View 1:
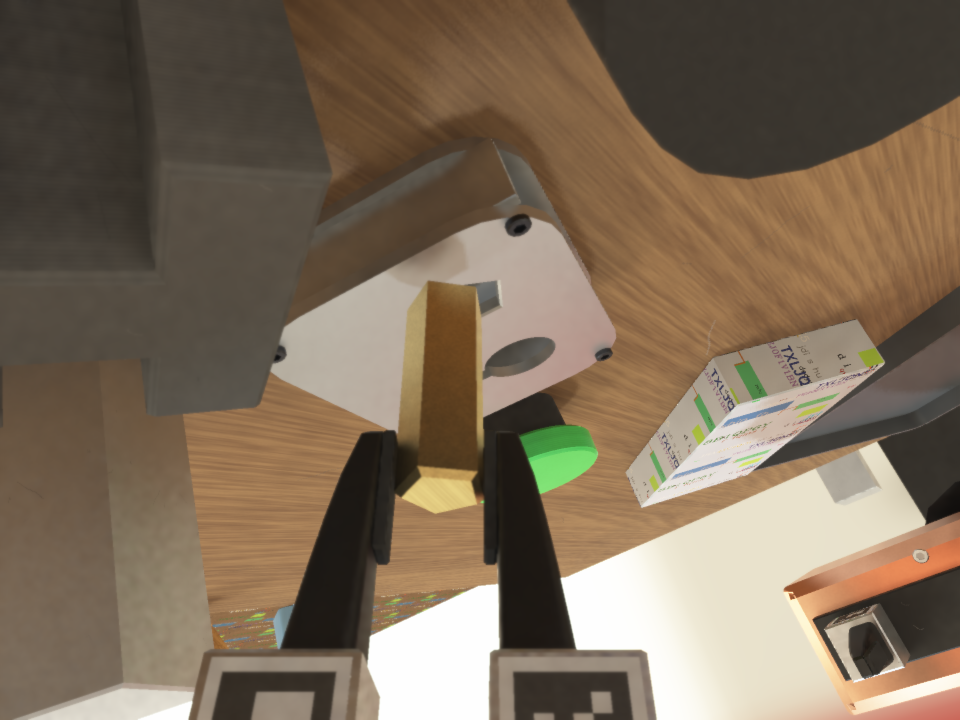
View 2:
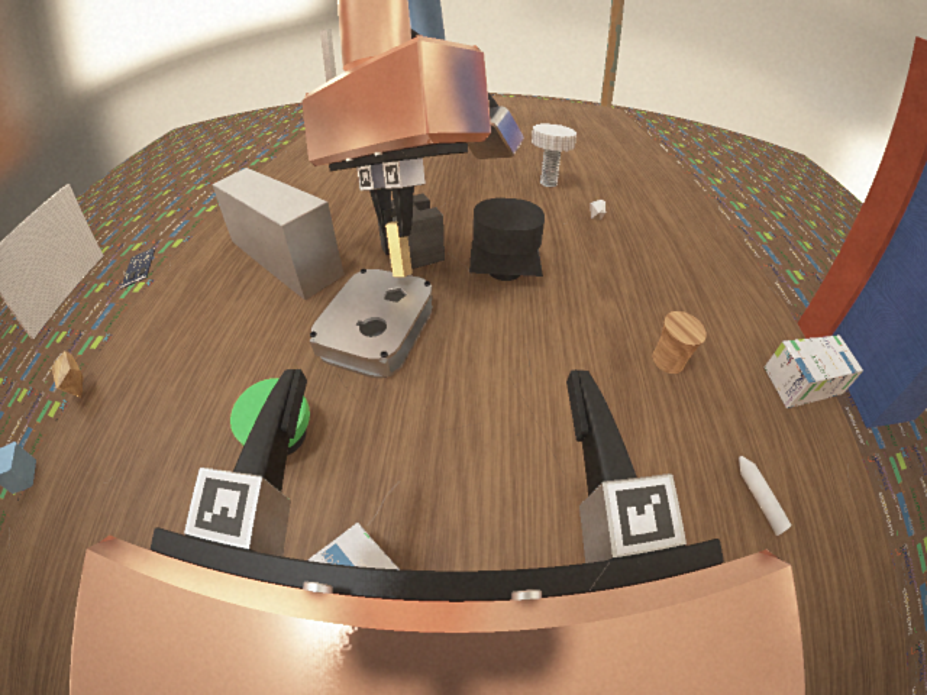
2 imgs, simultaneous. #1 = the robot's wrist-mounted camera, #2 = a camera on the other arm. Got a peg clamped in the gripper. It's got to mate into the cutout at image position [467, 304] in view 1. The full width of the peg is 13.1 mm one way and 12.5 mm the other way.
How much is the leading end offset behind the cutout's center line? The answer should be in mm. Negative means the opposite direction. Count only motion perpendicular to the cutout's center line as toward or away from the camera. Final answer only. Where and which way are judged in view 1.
-13
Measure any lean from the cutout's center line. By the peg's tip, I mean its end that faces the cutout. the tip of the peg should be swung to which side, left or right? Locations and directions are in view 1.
left
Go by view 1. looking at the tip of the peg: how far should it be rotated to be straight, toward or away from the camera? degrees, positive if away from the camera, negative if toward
-15°
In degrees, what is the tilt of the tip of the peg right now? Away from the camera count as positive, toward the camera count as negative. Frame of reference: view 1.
+15°
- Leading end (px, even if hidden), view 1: (446, 302)
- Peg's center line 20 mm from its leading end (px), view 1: (444, 395)
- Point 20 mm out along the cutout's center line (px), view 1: (500, 394)
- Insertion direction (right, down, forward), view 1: [-0.30, -0.85, 0.43]
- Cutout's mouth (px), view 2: (394, 294)
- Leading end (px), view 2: (402, 275)
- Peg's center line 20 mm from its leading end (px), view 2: (398, 247)
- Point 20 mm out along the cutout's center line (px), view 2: (391, 270)
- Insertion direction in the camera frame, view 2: [0.01, 0.70, 0.72]
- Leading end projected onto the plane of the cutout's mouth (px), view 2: (403, 282)
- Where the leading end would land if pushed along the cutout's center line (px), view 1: (437, 275)
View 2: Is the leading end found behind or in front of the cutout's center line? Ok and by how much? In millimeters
12 mm behind
